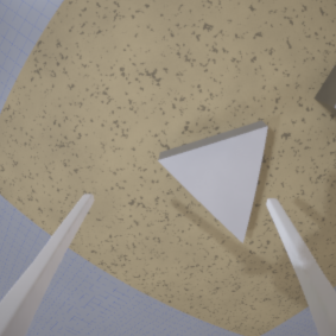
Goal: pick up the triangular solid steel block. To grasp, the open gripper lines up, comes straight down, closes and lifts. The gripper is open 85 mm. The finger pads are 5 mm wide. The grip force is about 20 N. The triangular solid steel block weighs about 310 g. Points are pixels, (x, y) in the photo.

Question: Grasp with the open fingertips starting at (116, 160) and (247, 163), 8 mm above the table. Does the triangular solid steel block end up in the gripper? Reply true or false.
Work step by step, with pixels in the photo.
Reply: Way in: a finger hits the triangular solid steel block at (249, 169).
Answer: false
